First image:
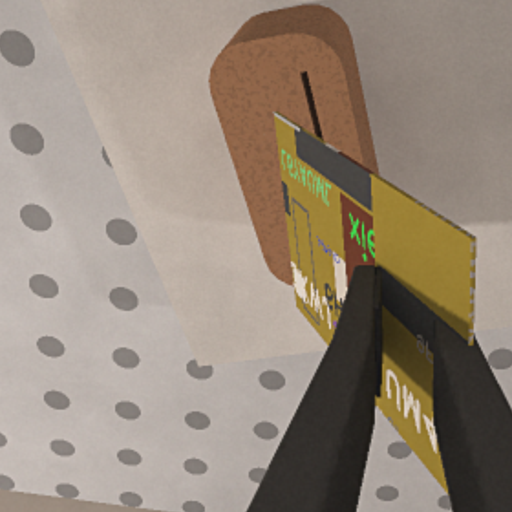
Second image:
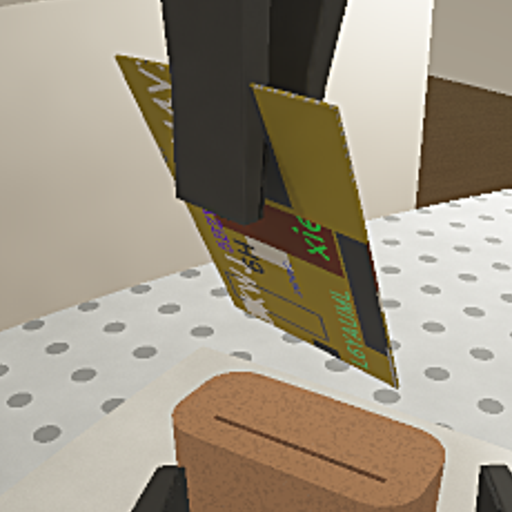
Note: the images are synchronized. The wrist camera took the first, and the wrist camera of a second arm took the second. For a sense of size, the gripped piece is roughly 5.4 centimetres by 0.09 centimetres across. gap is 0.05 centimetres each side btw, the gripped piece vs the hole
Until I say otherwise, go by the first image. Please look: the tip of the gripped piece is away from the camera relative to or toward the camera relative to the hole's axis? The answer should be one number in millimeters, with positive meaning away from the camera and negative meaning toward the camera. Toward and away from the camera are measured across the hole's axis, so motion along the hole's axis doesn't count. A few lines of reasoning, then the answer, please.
The first image: tip at [287, 215], hole at [326, 165]
The second image: tip at [312, 344], hole at [295, 447]
Let g be the gap along the axis, d the offset away from the first image's camera, and s the offset to the right in the first image
s ≈ -6.8 mm
In the first image it looks 14.9 mm out along the axis: 0.41 g + 0.91 d + 0.04 s = 14.9
In the second image it looks 27.0 mm out along the axis: 0.8 g + 0.51 d - 0.33 s = 27.0
Solving: g = 28.5 mm, d = 3.8 mm
=> 3.8
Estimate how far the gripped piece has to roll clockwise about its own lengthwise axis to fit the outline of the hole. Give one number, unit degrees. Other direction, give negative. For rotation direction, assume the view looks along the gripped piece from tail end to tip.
-9
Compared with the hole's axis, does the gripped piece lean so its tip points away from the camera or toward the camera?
Away
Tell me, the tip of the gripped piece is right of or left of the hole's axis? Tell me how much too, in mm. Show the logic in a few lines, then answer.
Tip at [287, 215], hole at [326, 165]
Gap along the axis ≈ 28.9 mm
Pushed straight in, it lands at [300, 169]
Its miss has a component of 23.4 px left
Scale that way ≈ 3.45 px/mm
Offset = 23.4 / 3.45 = 6.8 mm
=> Left, 6.8 mm
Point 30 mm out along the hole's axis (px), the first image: [315, 213]
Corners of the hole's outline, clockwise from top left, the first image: [300, 74], [307, 73], [348, 243], [342, 244]
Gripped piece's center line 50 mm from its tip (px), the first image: [371, 297]
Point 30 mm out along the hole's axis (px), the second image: [297, 352]
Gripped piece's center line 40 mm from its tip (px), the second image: [275, 242]
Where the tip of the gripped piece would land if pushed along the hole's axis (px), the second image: [309, 433]
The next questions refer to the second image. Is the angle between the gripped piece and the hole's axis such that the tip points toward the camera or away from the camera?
Away
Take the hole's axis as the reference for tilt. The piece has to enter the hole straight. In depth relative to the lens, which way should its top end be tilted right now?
Away from the lens
